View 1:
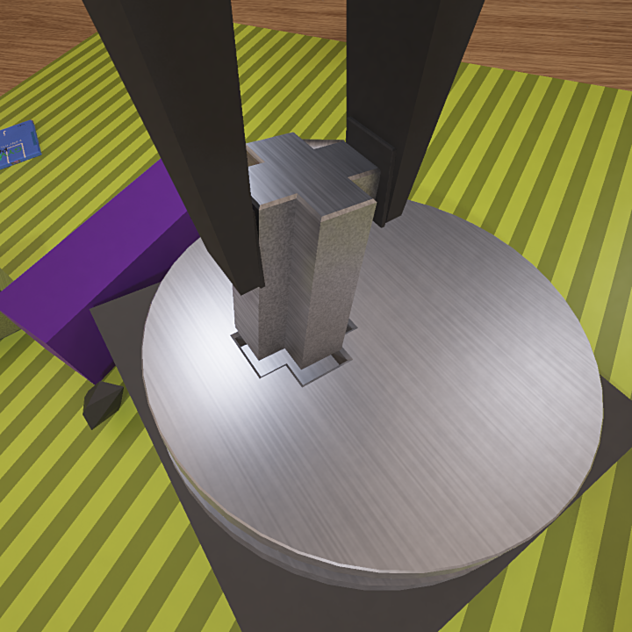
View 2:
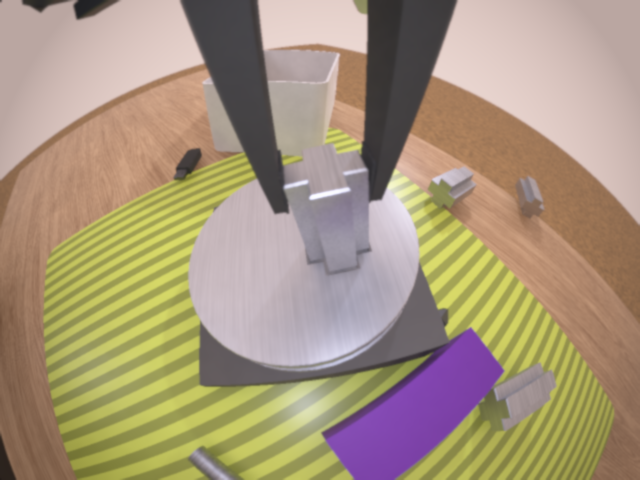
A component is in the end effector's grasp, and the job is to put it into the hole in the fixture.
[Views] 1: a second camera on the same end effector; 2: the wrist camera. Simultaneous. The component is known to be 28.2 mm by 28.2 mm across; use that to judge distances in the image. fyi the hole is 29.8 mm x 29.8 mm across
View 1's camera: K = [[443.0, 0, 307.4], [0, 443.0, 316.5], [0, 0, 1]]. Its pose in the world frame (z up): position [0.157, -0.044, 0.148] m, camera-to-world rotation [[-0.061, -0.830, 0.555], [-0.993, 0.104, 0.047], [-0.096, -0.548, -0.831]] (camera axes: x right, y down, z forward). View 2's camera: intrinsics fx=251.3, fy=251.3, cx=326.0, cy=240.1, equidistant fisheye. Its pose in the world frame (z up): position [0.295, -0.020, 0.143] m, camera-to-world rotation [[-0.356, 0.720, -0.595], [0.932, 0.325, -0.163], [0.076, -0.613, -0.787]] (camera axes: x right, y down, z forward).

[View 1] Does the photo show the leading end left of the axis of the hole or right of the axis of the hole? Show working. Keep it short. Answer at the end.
Leading end at (292, 324), hole at (294, 331)
Gap along the axis ≈ 2.0 mm
Pushed straight in, it lands at (291, 328)
Its miss has a component of 3.4 px left
Scale that way ≈ 3.62 px/mm
Offset = 3.4 / 3.62 = 0.9 mm
Answer: left
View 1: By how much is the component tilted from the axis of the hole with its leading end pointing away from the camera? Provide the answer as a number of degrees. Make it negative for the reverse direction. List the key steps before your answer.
If it were straight, the component would be seen about 39° from end-on
It's seen about 40° from end-on
Its tail end leans 40 - 39 = 1° away from the camera, so its leading end points towards the camera
Answer: -1
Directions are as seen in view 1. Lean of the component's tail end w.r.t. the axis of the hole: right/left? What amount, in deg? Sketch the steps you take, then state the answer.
Leading end at (292, 324)
30 mm back along its center line: (299, 238)
If it were straight, that would be at (297, 239)
The difference has a component of 2.7 px right
At about 4.52 px/mm, that's 2.7 / 4.52 = 0.6 mm
Its tail end leans asin(0.6 / 30) = 1° that way, so its leading end points left
Answer: 1° right
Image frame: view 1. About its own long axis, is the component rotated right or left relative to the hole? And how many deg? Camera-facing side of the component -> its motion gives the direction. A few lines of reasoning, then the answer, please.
Across its leading end, its midline runs from (248, 344) to (331, 305)
Matched to the hole, that would run from (248, 344) to (331, 305)
So it's rolled about 0°
Answer: 0°
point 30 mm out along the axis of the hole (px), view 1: (300, 249)
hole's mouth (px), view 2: (336, 244)
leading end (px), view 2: (337, 244)
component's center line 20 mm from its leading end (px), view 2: (332, 217)
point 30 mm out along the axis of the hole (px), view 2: (330, 201)
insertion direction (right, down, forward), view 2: [0.12, 0.58, 0.80]
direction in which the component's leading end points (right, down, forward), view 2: [0.14, 0.58, 0.80]
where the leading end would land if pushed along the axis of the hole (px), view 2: (337, 246)
